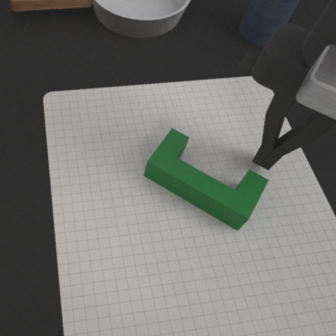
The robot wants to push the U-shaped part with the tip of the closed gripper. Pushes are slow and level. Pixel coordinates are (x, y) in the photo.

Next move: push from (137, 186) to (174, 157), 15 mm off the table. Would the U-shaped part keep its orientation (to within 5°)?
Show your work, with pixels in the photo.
In the photo, it goes mostly right.
The center of mass is at (201, 181).
The push's line passes above the center of mass.
Pushing right, above the center of mass, turns it clockwise.
Answer: No.
